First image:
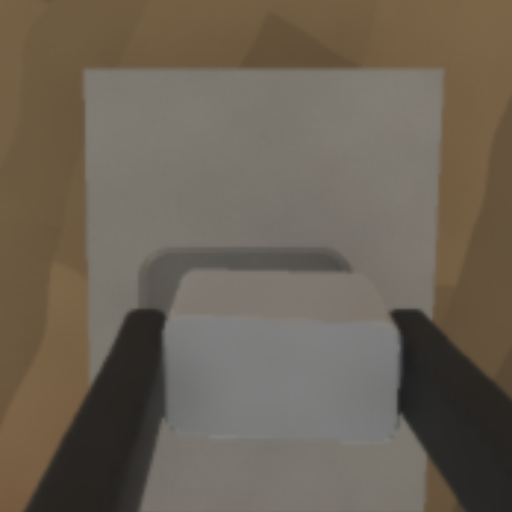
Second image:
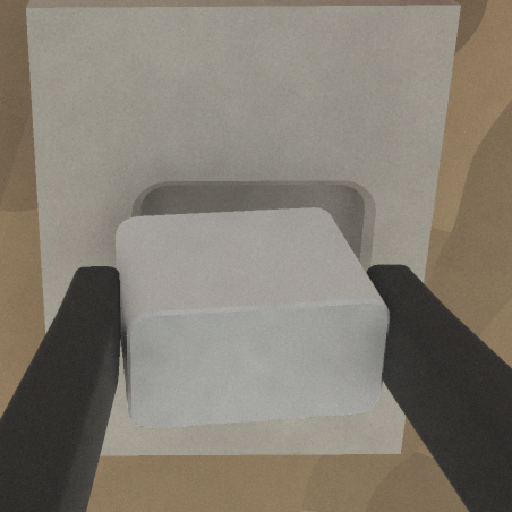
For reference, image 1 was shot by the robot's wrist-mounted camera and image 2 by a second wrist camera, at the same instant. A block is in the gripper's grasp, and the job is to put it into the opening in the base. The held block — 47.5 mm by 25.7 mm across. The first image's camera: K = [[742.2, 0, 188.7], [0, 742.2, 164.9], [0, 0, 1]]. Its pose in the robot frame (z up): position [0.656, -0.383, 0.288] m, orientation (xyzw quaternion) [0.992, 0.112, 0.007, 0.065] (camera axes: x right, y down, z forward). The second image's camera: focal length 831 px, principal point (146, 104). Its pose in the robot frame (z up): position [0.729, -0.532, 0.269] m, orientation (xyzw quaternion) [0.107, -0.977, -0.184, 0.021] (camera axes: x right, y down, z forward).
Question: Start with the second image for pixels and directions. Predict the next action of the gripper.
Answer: Tilt the block's tail end 5.1° to the left, pivoting on its leading end. Move the block 6.9 mm to the right and 1.8 mm further from the camera. Then guide it straight in.
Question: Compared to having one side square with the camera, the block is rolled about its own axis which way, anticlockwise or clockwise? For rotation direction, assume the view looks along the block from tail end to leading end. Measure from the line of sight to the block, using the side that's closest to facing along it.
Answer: Clockwise
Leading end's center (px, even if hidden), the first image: (275, 321)
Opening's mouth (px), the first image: (244, 310)
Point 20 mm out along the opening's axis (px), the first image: (251, 338)
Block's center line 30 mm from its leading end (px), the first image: (279, 369)
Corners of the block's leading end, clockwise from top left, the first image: (182, 270), (372, 275), (369, 371), (182, 364)
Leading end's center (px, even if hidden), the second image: (224, 262)
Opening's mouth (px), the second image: (252, 246)
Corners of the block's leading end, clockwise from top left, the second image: (117, 218), (331, 207), (323, 303), (119, 315)
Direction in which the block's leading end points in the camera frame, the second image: [-0.09, -0.36, 0.93]
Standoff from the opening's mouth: 7.4 mm
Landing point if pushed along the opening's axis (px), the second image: (221, 244)
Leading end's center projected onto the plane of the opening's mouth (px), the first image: (272, 311)
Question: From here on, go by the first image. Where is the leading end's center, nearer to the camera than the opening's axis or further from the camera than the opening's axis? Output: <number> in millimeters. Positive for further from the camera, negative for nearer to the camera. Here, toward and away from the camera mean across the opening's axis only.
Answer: +2.3
